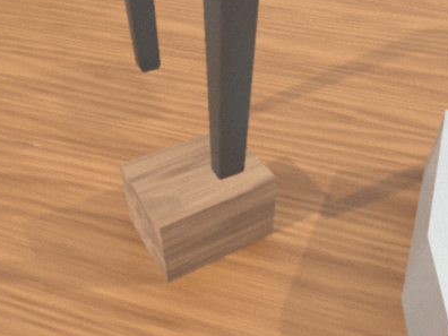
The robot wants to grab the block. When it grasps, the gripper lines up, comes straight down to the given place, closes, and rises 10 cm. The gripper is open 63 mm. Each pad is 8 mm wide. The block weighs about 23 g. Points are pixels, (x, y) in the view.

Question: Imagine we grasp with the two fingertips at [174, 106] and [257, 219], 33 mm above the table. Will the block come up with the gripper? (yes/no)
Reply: no
